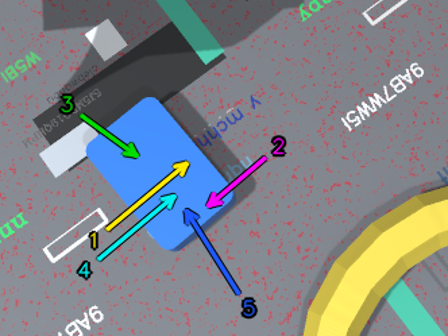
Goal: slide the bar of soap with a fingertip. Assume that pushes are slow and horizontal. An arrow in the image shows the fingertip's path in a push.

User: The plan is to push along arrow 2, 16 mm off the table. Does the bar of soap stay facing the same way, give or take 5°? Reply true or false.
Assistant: false
